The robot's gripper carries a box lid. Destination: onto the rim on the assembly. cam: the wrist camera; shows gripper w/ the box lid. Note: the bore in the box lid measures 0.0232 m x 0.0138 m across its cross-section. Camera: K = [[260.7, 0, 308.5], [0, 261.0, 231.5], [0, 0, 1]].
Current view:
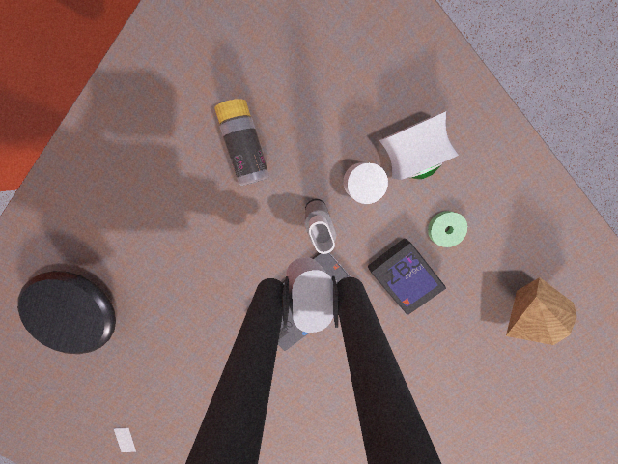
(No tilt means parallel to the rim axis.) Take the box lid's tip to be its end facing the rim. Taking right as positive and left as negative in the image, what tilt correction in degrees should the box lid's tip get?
12°
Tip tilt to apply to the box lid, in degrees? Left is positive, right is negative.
-12°
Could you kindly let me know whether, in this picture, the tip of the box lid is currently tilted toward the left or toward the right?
The tip is tilted toward the left.
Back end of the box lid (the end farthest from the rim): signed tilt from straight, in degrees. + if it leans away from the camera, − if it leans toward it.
-5°
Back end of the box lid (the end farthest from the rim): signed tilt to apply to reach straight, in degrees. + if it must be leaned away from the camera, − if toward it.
5°
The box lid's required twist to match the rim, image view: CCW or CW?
CCW
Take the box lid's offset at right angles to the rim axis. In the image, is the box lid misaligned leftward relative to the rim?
Yes
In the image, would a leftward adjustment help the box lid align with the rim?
No
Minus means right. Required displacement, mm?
-11.4 mm
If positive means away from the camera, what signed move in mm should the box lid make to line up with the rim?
-6.8 mm
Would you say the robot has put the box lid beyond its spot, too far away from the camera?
Yes
